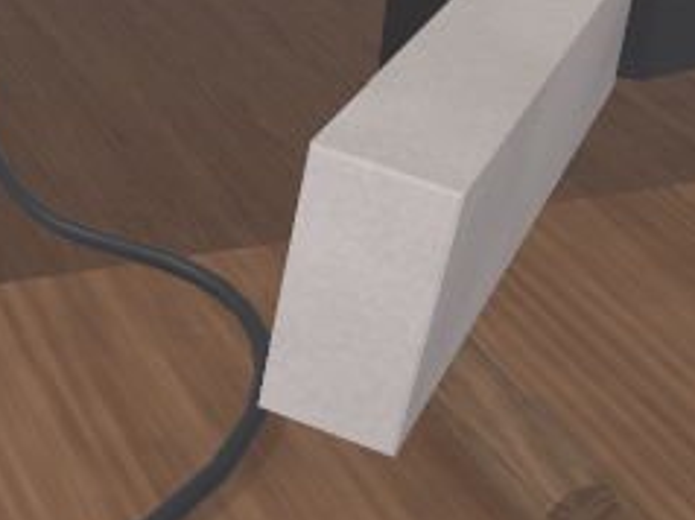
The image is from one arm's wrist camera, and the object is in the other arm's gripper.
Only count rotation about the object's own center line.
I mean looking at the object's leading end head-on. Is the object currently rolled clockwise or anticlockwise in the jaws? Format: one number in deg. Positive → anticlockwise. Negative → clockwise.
-6
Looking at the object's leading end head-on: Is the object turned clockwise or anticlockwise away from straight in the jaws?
Clockwise
